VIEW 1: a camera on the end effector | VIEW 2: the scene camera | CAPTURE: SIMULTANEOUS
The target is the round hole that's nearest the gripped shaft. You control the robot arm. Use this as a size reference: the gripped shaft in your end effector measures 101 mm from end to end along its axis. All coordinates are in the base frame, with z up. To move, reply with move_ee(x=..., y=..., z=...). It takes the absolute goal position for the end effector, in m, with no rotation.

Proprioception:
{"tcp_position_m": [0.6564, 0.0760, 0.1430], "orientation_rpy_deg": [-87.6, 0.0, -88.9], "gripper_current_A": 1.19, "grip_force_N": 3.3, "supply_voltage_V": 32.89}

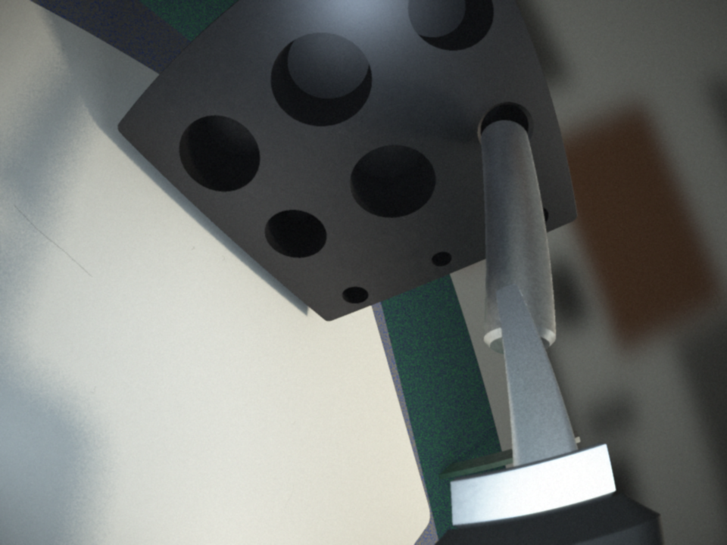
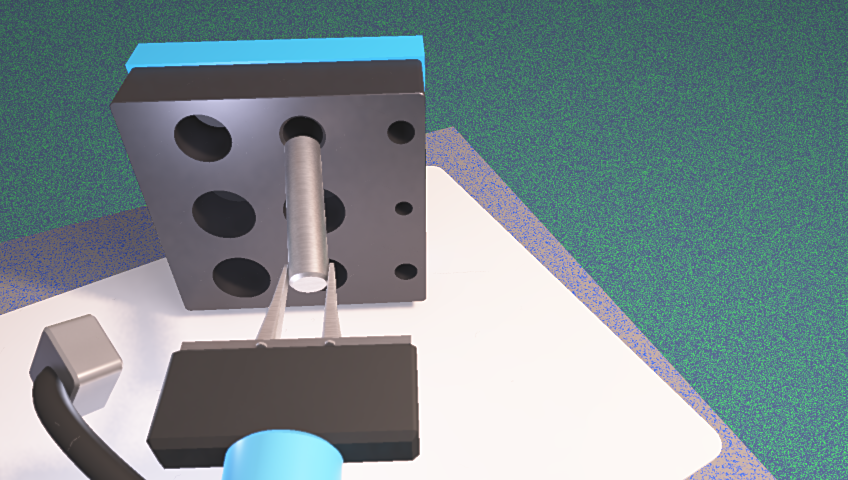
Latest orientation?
[-87.6, 0.0, -88.9]
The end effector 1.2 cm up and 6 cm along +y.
move_ee(x=0.6564, y=0.1360, z=0.1550)
